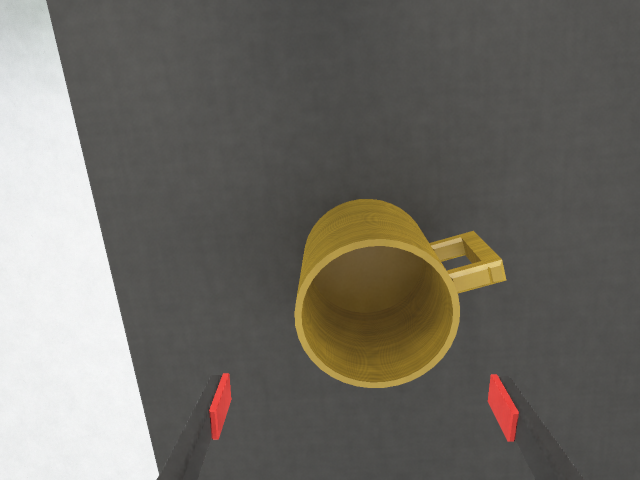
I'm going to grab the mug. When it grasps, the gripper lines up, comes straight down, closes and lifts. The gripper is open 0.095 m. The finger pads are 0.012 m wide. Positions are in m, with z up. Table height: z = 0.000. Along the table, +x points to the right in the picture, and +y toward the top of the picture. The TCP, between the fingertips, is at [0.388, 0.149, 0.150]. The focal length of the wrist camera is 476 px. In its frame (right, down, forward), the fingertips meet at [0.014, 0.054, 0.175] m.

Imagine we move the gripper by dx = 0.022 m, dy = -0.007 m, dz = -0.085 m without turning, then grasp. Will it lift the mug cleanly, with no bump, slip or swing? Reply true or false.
false

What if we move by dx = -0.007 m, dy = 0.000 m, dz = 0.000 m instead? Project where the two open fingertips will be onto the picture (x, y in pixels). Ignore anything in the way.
[210, 386] and [468, 387]

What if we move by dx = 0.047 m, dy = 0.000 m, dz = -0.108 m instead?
[348, 276] and [512, 276]

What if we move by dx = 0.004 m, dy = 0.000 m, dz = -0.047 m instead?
[259, 325] and [464, 325]

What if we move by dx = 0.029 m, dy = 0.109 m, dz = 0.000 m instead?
[304, 77] and [625, 73]

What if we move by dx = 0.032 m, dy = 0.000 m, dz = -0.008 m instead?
[316, 375] and [565, 376]

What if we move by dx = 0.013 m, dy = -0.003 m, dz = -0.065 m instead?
[283, 315] and [473, 315]

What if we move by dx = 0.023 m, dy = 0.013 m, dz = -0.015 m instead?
[295, 335] and [541, 335]

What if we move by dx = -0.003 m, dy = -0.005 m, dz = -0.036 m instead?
[241, 347] and [455, 347]
